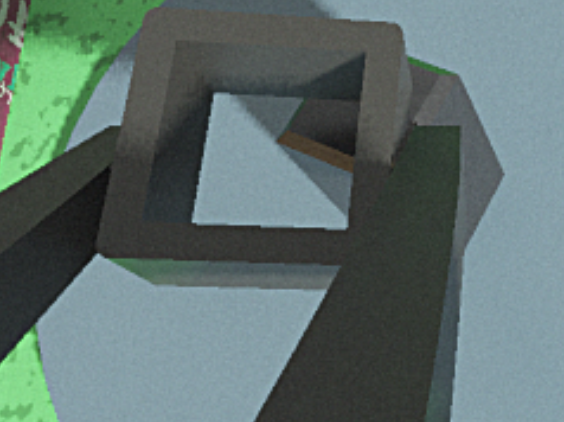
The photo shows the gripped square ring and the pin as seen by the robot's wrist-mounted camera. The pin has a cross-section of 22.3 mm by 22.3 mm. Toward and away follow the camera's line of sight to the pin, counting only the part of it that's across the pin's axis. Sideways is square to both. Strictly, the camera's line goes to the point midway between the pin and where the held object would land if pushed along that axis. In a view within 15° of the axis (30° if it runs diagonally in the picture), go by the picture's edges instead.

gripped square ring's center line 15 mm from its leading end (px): x=266, y=142
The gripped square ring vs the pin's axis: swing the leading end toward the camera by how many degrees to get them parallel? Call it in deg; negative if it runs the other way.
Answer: 13
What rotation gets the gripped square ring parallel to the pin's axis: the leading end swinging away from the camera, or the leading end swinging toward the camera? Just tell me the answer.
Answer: toward
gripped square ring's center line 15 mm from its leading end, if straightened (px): x=243, y=130
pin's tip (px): x=364, y=102
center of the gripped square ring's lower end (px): x=287, y=174
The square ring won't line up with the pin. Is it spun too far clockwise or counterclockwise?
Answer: It's spun 24° too far counterclockwise.
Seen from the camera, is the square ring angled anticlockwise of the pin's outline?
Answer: Yes
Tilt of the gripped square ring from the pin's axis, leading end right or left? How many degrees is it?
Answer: left, 5°
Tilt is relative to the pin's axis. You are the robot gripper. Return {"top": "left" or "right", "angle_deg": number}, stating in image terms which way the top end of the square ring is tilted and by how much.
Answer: {"top": "right", "angle_deg": 5}
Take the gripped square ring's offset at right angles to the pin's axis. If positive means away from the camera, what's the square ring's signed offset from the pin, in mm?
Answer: -7.4 mm
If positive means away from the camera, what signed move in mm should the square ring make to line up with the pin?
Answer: +7.4 mm
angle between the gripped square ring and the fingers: 45°
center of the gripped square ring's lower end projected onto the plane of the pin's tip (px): x=307, y=195
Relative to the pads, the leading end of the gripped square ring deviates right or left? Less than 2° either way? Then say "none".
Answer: left
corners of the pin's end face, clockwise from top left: x=346, y=39, x=440, y=74, x=384, y=169, x=287, y=130
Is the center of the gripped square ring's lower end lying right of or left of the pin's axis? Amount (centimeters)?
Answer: left, 1.58 cm
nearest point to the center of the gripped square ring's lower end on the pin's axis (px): x=348, y=78
